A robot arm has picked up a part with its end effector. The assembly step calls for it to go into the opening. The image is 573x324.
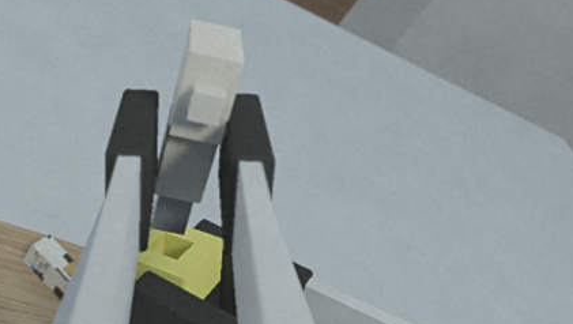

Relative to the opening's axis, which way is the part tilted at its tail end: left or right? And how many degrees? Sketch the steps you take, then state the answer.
Tip at (168, 222)
30 mm back along its center line: (201, 95)
If it were straight, that would be at (172, 85)
The difference has a component of 29.3 px right
At about 5.33 px/mm, that's 29.3 / 5.33 = 5.5 mm
Its tail end leans asin(5.5 / 30) = 11° that way, so its tip points left
=> right, 11°
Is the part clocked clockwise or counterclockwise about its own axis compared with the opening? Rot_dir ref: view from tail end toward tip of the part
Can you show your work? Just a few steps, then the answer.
Across its tip, its midline runs from (151, 218) to (184, 225)
Matched to the opening, that would run from (154, 214) to (182, 230)
So it's rolled about 28° counterclockwise
=> counterclockwise
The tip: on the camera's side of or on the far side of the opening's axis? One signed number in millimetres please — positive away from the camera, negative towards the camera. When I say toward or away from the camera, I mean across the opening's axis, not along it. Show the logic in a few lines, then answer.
Tip at (168, 222), opening at (170, 245)
Gap along the axis ≈ 10.4 mm
Pushed straight in, it lands at (166, 264)
Its miss has a component of 18.6 px towards the camera
Scale that way ≈ 2.62 px/mm
Offset = 18.6 / 2.62 = 7.1 mm
=> -7.1
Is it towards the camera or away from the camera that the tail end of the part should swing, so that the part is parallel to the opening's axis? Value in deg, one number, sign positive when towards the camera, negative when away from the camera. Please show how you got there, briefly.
If it were straight, the part would be seen about 59° from end-on
It's seen about 54° from end-on
Its tail end leans 59 - 54 = 5° towards the camera, so its tip points away from the camera
=> -5
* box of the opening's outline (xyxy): [145, 232, 194, 260]
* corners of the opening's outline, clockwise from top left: (145, 248), (164, 232), (194, 242), (177, 260)
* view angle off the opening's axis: 57°
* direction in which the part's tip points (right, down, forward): [-0.20, 0.86, 0.47]
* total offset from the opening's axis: 7.1 mm
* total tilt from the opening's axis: 12°
